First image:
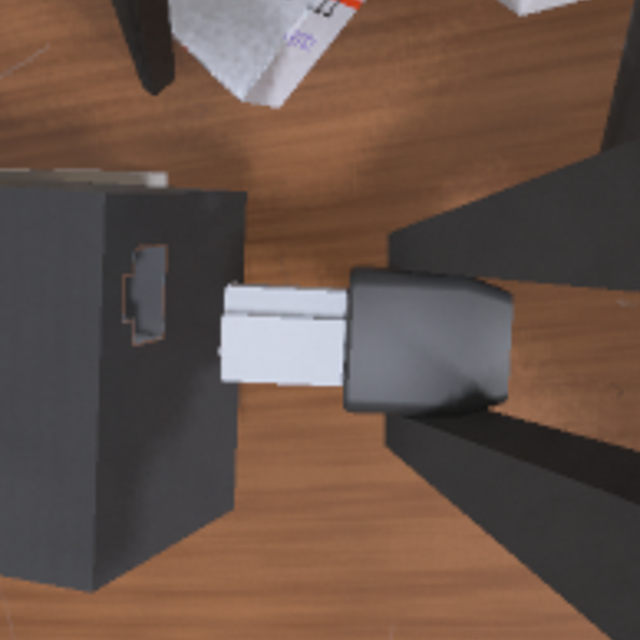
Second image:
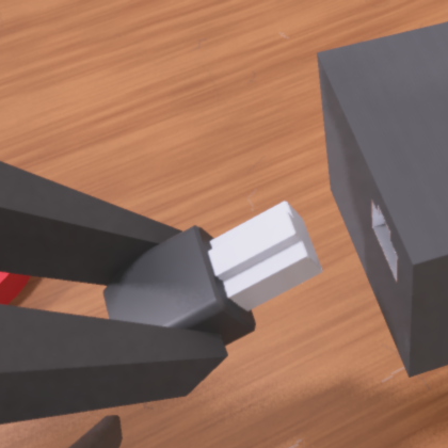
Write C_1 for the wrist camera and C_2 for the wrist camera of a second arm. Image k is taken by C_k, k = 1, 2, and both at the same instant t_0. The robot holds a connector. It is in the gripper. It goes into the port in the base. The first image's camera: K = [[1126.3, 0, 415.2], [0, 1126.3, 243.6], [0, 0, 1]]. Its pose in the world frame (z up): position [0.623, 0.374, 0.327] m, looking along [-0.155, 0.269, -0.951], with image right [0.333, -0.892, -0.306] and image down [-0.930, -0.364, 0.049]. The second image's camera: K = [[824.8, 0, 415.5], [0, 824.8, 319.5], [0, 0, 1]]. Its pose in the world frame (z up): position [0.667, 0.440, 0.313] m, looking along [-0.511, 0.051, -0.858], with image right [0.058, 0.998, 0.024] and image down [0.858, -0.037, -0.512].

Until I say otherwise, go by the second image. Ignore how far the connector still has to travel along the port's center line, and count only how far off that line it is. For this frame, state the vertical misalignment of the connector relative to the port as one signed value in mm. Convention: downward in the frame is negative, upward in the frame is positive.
+4.4 mm
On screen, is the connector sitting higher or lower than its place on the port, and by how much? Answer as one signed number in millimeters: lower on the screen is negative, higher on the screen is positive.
+4.4 mm
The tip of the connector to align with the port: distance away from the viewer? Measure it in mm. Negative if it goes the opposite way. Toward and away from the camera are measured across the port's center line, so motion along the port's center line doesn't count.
0.7
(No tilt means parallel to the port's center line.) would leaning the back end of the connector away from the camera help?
no
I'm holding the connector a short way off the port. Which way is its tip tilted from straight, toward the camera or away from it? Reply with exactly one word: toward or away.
toward
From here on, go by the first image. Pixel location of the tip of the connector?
[225, 330]
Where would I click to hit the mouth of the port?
[149, 294]
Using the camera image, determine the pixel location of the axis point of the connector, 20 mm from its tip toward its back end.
[386, 338]
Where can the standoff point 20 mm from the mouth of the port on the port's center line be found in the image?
[289, 307]
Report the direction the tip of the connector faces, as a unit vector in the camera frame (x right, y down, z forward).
[-1.00, -0.05, -0.05]
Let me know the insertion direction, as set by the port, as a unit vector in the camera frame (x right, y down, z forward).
[-0.95, -0.07, 0.30]
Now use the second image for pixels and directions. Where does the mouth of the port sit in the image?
[384, 240]
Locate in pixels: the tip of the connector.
[304, 236]
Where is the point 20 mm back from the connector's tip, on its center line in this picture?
[202, 290]
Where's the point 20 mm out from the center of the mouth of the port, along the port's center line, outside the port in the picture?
[271, 273]
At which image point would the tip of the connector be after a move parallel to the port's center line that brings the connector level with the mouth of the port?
[377, 215]
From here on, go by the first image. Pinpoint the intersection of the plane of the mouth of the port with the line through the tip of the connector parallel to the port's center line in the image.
[135, 321]
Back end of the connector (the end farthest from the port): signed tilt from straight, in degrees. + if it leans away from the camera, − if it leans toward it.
21°
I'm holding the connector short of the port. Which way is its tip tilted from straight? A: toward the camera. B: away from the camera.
A
